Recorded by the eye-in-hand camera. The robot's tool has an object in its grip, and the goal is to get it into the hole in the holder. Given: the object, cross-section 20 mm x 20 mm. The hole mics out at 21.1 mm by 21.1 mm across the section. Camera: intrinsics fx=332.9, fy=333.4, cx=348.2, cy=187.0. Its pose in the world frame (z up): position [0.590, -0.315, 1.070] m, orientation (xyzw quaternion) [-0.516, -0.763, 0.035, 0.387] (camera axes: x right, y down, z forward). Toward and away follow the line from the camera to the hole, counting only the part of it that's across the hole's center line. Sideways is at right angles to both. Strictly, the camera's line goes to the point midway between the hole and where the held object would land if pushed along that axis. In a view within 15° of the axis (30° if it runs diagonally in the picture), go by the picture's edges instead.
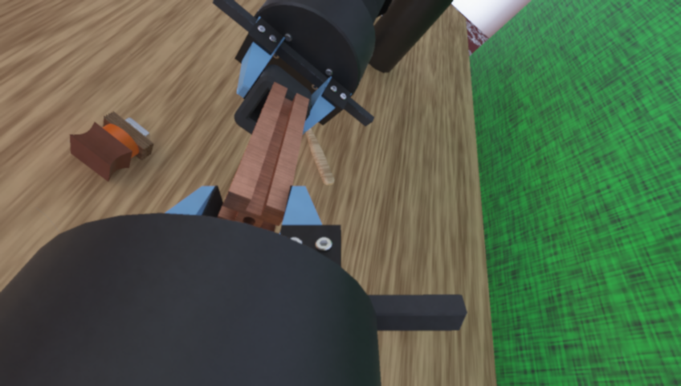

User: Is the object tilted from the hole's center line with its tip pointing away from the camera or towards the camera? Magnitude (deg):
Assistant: Towards, 9 degrees
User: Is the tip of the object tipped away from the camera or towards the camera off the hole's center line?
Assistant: Towards
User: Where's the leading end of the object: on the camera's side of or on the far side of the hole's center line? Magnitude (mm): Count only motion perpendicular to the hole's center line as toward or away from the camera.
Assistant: Camera's side, 11.7 mm
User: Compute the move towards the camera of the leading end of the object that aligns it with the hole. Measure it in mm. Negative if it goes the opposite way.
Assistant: -11.7
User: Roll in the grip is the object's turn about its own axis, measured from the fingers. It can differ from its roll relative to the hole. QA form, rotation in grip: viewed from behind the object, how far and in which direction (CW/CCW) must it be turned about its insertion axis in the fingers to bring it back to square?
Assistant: 29° CCW
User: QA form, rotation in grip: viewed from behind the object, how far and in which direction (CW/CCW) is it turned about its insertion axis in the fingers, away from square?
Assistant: 29° CW
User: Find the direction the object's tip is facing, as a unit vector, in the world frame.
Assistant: [-0.97, -0.04, -0.25]
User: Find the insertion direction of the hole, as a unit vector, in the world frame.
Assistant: [-0.92, 0.00, -0.40]
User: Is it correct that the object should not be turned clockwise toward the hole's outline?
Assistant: No
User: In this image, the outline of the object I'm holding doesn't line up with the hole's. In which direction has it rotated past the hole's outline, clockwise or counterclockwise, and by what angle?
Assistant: Counterclockwise, 11°.
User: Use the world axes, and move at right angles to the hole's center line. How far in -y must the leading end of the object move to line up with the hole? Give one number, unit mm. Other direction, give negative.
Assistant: 1.7
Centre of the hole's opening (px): [273, 115]
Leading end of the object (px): [284, 105]
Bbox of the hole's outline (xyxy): [248, 90, 298, 138]
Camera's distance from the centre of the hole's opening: 20.6 cm
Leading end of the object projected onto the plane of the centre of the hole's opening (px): [286, 99]
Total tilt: 9 degrees
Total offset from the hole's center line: 12.5 mm
